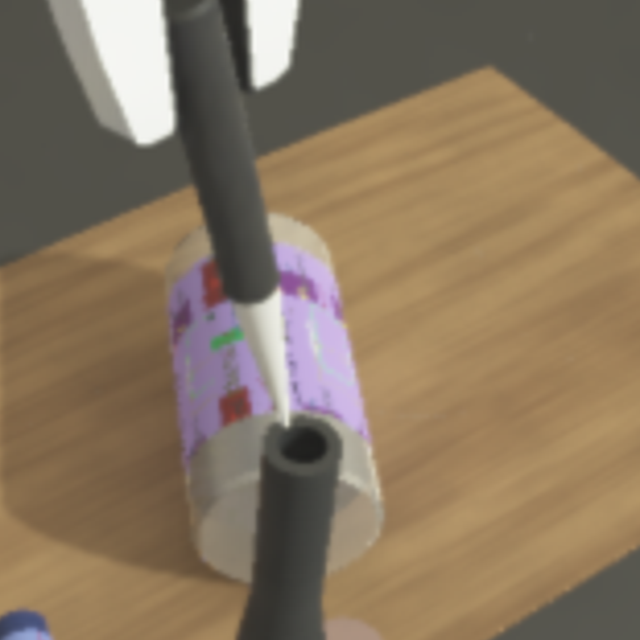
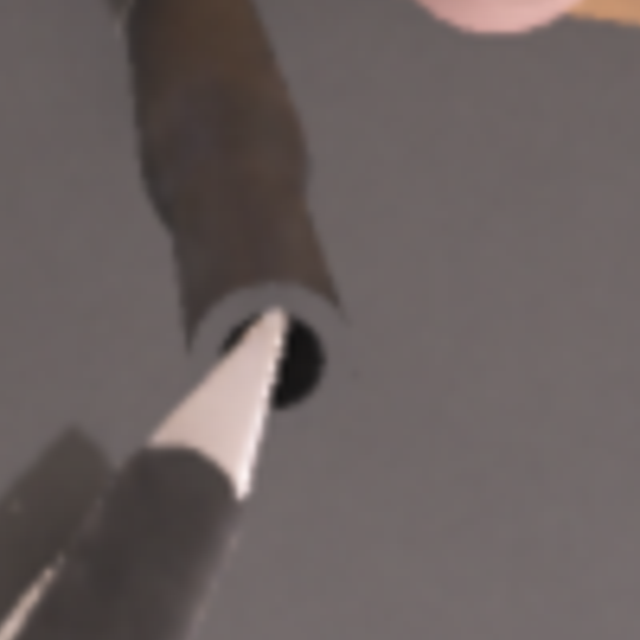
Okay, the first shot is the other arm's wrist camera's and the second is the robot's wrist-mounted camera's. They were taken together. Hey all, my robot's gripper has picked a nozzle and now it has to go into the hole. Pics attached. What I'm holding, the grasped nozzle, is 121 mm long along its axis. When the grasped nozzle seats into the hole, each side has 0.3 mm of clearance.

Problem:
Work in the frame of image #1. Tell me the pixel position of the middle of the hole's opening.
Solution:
[302, 444]
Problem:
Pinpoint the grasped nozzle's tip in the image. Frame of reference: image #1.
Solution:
[285, 423]
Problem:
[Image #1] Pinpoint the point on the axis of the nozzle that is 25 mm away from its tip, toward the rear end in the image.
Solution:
[268, 354]
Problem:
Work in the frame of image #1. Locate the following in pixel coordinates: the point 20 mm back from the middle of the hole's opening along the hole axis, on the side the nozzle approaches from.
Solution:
[309, 378]
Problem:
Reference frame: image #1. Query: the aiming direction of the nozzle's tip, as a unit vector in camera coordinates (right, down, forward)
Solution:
[0.21, 0.47, 0.86]
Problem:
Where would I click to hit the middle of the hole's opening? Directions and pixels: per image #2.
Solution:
[272, 362]
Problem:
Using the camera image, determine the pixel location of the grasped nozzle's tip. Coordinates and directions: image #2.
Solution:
[275, 319]
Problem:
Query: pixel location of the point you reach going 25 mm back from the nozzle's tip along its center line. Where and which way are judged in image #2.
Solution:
[229, 405]
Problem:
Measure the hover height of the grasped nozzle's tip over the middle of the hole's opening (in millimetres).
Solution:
2.3
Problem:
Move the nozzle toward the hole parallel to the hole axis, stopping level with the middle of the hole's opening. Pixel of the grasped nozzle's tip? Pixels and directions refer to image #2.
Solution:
[273, 311]
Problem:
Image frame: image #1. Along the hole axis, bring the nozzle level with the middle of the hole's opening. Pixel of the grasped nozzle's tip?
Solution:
[284, 430]
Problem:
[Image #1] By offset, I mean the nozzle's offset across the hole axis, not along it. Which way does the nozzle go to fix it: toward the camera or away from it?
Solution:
Toward the camera, 3.5 mm.
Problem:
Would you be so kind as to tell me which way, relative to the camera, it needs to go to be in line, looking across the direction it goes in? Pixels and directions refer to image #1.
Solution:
Toward the camera
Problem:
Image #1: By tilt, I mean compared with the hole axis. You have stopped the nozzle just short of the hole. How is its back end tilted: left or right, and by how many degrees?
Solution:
Left, 10.0°
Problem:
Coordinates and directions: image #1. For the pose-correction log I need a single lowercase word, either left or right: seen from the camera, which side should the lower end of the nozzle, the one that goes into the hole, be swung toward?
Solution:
left
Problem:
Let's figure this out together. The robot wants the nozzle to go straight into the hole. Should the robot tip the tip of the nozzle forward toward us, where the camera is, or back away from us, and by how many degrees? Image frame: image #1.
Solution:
Forward toward us, 10.3 degrees.
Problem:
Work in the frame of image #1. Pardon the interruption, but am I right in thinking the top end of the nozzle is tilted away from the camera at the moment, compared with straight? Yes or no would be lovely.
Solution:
No
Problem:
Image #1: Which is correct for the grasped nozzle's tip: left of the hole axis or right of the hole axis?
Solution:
left
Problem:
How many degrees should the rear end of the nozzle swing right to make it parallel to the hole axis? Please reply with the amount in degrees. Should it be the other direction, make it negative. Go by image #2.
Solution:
+13.6
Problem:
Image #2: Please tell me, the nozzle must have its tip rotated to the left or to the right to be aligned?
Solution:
To the left.
